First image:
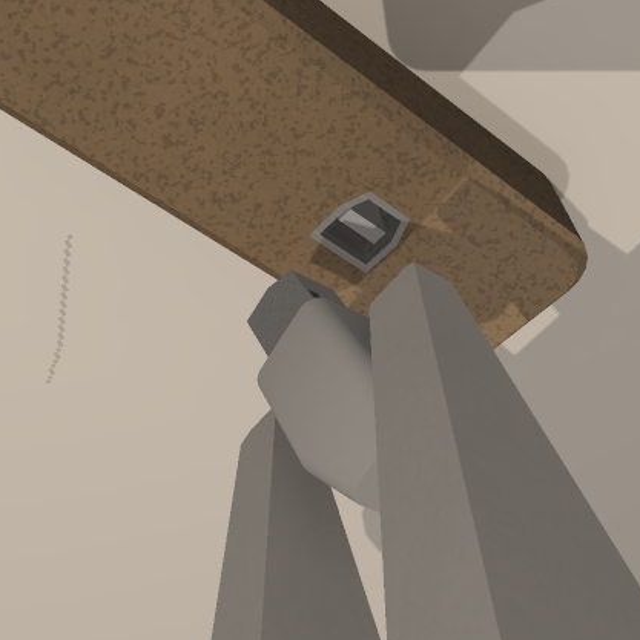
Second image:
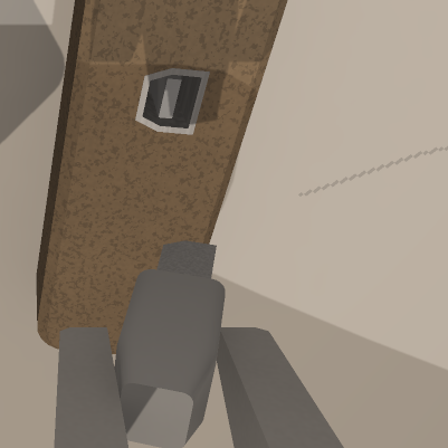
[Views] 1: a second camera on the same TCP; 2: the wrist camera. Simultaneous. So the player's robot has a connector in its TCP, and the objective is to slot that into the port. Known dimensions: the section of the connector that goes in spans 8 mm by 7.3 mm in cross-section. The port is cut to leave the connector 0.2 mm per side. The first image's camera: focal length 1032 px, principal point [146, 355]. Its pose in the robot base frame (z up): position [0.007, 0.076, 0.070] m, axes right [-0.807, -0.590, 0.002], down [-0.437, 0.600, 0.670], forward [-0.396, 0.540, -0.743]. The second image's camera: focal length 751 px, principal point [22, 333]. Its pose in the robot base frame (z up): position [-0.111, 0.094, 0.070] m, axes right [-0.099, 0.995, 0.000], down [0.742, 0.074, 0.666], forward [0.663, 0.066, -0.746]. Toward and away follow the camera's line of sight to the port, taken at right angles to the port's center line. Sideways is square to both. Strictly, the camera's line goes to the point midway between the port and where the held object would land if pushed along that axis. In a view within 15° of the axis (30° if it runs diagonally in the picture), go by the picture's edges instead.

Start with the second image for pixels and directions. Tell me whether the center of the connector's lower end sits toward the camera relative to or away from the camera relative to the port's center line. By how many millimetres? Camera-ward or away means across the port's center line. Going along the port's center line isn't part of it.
away, 13 mm
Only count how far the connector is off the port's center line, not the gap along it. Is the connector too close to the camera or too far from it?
Too far
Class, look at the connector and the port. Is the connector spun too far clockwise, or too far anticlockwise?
anticlockwise
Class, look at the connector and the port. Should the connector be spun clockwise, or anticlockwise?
clockwise
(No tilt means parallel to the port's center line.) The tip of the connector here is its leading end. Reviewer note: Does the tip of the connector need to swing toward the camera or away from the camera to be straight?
The tip needs to swing 9° toward the camera.
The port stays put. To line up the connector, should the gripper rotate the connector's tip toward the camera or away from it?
Rotate the tip 9° toward the camera.
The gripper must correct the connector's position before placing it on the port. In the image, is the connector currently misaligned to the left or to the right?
To the left
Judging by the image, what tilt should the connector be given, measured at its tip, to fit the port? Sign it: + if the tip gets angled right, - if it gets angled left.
-14°
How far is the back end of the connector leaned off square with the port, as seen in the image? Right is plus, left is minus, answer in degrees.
-14°
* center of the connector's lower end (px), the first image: [293, 306]
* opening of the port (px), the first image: [363, 230]
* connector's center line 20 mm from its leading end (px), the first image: [360, 401]
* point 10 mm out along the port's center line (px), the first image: [376, 277]
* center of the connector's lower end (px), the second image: [186, 264]
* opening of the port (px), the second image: [170, 101]
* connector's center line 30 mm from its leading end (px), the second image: [156, 403]
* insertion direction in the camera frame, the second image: [0.00, -0.67, 0.75]
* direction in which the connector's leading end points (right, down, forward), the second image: [0.28, -0.60, 0.75]
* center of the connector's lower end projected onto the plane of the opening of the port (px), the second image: [163, 180]
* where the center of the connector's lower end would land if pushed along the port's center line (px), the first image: [273, 188]
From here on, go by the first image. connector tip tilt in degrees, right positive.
-14
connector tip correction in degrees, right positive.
14
